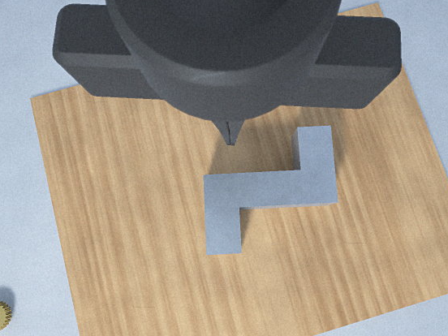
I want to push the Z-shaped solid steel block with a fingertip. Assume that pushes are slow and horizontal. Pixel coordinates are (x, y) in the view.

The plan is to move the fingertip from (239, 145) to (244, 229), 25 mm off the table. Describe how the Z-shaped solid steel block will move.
It slides, and turns counterclockwise by about 40° (seen from above).
